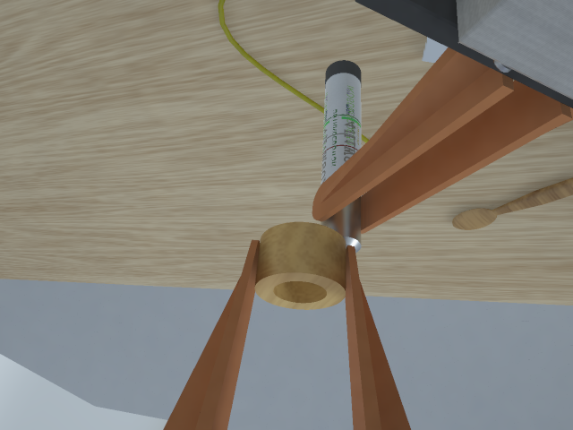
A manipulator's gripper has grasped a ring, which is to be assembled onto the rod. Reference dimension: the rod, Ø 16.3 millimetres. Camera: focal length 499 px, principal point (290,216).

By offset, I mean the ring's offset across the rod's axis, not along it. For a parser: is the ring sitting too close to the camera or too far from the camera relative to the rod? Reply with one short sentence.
It is too close to the camera.
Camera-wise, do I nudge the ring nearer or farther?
farther
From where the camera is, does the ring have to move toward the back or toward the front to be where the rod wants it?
back
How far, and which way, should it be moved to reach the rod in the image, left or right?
14.4 mm right
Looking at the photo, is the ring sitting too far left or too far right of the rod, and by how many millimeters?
Too far left, 14.4 mm
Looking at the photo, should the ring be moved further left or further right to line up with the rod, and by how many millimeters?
Further right, 14.4 mm
